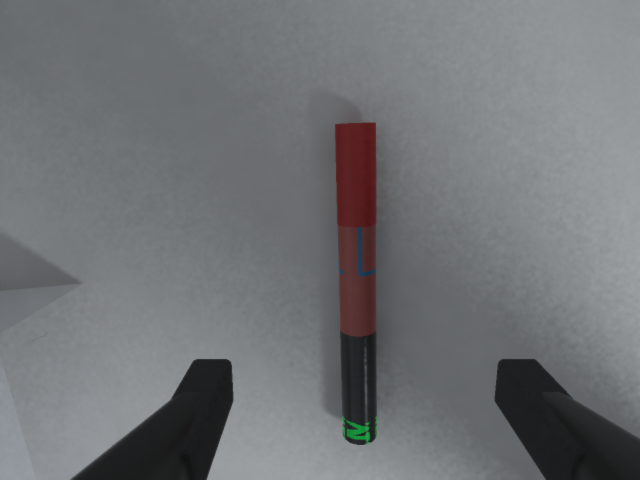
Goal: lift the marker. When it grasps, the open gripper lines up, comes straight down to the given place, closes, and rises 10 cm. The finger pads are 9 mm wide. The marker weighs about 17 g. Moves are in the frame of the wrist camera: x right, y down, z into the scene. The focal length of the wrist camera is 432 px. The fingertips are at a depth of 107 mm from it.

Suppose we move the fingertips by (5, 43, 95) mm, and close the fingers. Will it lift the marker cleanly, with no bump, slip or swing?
Yes.

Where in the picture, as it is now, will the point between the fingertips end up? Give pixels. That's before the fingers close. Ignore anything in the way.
(354, 406)

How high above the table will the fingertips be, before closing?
5 mm

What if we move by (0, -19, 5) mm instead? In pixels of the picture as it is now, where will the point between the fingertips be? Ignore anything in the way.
(361, 301)

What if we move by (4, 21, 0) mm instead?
(379, 465)

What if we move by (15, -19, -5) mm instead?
(427, 308)

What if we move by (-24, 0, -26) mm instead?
(251, 425)

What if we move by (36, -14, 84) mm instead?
(425, 286)

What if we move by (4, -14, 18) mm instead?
(372, 311)
